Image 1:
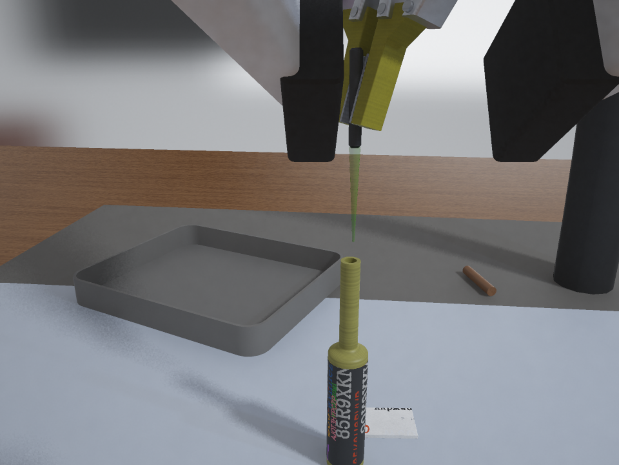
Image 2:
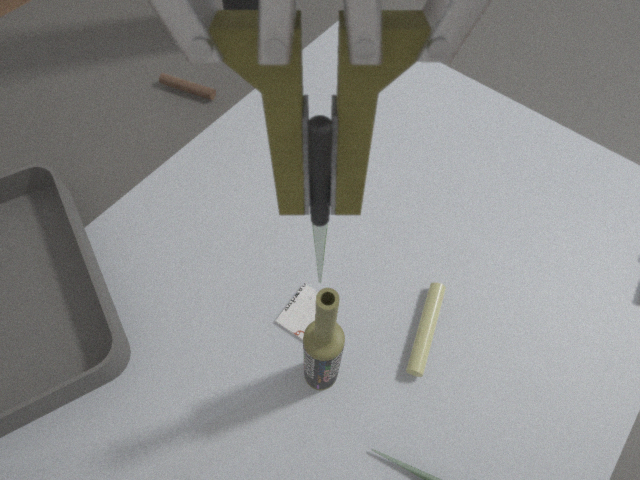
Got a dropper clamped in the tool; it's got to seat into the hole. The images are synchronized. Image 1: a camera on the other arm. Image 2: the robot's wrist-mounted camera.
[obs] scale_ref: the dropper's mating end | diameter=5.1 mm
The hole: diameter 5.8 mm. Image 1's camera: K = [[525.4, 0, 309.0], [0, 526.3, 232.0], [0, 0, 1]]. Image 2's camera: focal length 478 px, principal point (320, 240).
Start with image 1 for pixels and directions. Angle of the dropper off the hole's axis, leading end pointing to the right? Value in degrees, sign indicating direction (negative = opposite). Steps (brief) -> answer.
Leading end at (353, 241)
50 mm back along its center line: (355, 135)
If it were straight, that would be at (356, 135)
The difference has a component of 1.4 px to the left
At about 2.28 px/mm, that's 1.4 / 2.28 = 0.6 mm
Its rear end leans asin(0.6 / 50) = 1° that way, so its leading end points to the right
Answer: +1
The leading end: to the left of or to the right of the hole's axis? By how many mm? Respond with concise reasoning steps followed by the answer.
Leading end at (353, 241), hole at (350, 260)
Gap along the axis ≈ 7.5 mm
Pushed straight in, it lands at (352, 256)
Its miss has a component of 2.1 px to the right
Scale that way ≈ 2.12 px/mm
Offset = 2.1 / 2.12 = 1.0 mm
Answer: 1.0 mm right
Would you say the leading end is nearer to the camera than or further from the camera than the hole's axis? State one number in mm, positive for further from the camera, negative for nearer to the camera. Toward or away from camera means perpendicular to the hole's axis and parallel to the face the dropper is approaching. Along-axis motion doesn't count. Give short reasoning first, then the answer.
Image 1: leading end at (353, 241), hole at (350, 260)
Image 2: leading end at (319, 281), hole at (327, 298)
Let g be the gap along the axis, d the offset away from image 1's camera, and s the offset to the right in image 1
s ≈ 1.0 mm
In image 1 it looks 8.8 mm out along the axis: 0.92 g + 0.39 d = 8.8
In image 2 it looks -3.6 mm across the axis (right is positive): -0.85 d + 0.53 s = -3.6
Solving: g = 7.5 mm, d = 4.9 mm
Answer: +4.9
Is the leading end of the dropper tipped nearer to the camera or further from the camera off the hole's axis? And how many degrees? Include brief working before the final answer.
If it were straight, the dropper would be seen about 69° from end-on
It's seen about 70° from end-on
Its rear end leans 70 - 69 = 1° further from the camera, so its leading end points nearer to the camera
Answer: 1° nearer
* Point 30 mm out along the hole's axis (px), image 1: (352, 198)
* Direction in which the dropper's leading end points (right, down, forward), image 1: [0.01, 0.95, 0.32]
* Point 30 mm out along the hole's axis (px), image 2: (331, 264)
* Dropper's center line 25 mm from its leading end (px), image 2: (319, 250)
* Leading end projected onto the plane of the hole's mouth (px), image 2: (319, 289)
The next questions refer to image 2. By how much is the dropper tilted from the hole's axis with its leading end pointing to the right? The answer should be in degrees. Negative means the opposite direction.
+1
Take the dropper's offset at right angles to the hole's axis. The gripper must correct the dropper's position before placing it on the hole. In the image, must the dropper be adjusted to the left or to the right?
To the right
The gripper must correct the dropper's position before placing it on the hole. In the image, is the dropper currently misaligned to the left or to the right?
To the left
